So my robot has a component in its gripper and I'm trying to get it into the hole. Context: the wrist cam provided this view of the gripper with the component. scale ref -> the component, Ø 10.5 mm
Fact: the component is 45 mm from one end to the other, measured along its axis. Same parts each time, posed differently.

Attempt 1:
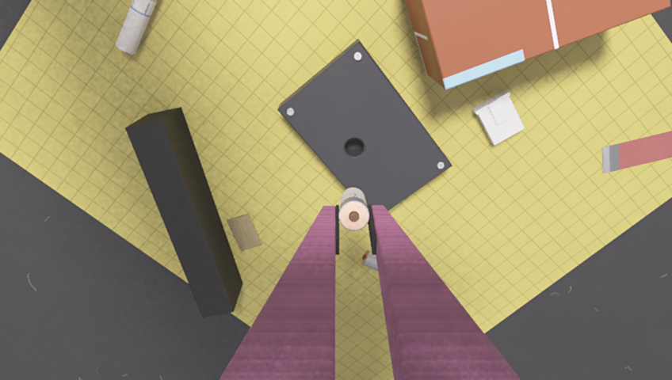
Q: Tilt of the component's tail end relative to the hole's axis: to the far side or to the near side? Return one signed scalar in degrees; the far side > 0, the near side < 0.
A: -17
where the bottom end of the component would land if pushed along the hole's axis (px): (348, 149)
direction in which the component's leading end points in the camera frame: [0.03, -0.11, 0.99]

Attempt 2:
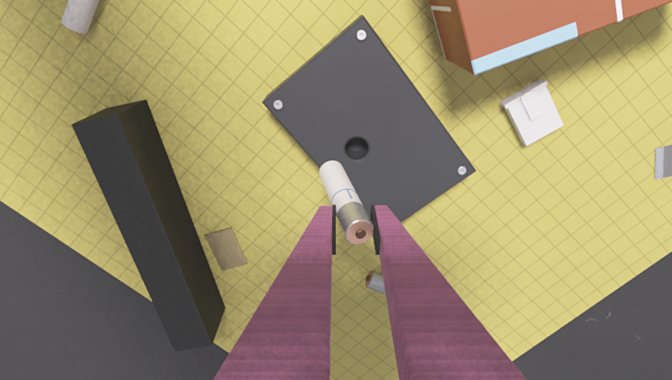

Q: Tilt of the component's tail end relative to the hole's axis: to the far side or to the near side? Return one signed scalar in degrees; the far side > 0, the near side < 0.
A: 9
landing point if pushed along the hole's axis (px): (331, 152)
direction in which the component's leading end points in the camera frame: [-0.24, -0.52, 0.82]

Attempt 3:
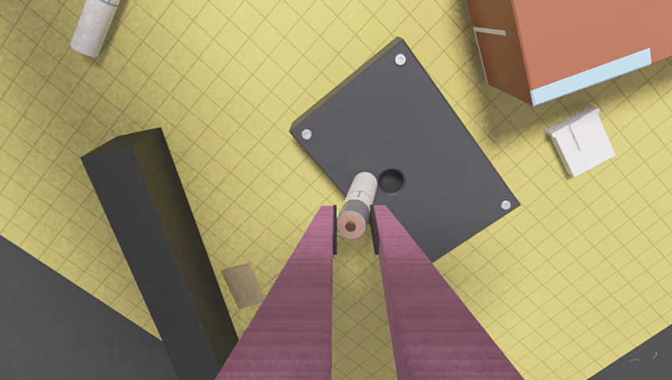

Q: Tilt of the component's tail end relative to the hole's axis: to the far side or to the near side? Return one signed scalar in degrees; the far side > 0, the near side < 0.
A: -5
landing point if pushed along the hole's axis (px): (365, 182)
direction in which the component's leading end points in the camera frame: [0.17, -0.34, 0.92]

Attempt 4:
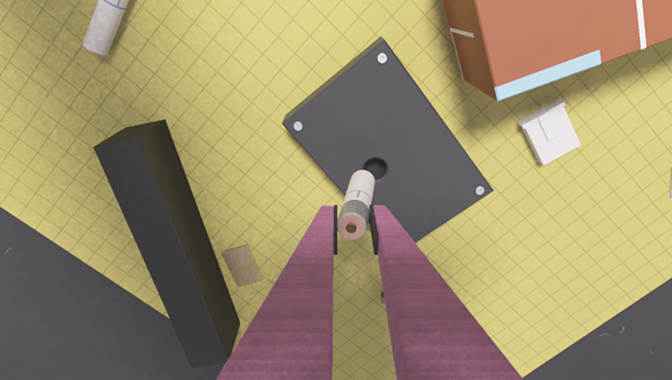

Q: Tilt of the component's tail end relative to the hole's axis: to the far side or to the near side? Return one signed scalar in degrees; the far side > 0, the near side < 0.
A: -3
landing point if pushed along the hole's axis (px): (360, 164)
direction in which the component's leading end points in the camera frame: [0.14, -0.37, 0.92]

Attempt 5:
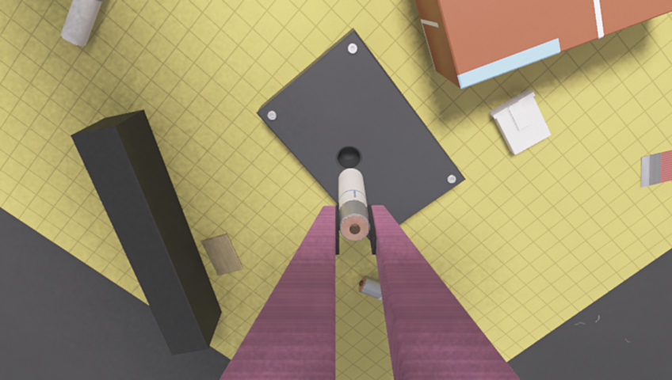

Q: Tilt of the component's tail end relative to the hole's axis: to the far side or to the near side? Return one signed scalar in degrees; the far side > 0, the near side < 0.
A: 0
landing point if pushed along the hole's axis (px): (349, 158)
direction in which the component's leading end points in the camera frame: [0.00, -0.40, 0.92]

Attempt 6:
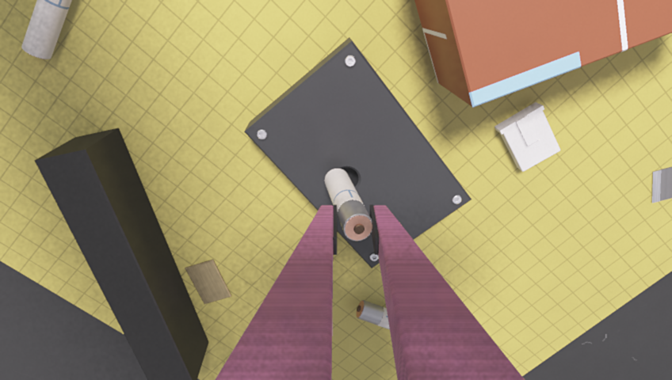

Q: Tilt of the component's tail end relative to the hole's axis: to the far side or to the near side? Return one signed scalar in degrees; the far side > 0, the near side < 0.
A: 1
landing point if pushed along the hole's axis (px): (335, 173)
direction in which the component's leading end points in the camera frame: [-0.17, -0.40, 0.90]

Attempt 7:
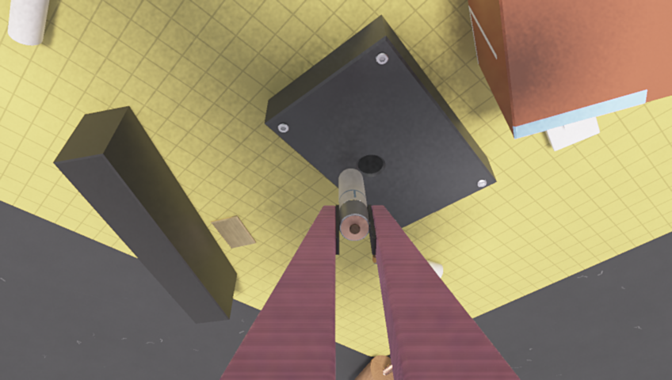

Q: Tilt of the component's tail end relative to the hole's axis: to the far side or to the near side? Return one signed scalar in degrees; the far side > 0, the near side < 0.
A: -22
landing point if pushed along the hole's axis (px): (350, 170)
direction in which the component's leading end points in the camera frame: [0.00, -0.40, 0.92]

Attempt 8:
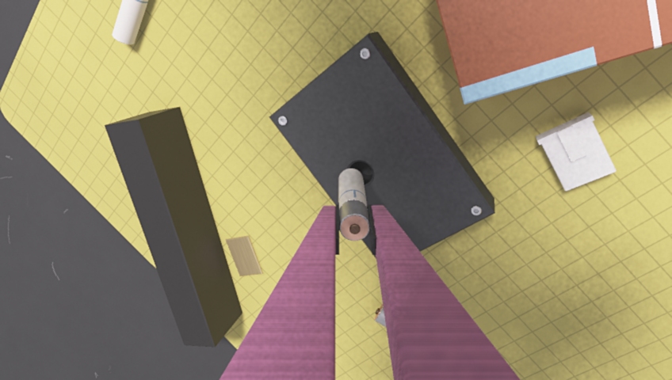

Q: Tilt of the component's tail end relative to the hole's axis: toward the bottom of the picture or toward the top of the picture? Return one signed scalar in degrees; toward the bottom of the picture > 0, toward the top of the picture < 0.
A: 1
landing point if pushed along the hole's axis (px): (355, 173)
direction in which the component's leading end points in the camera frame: [0.00, -0.40, 0.92]
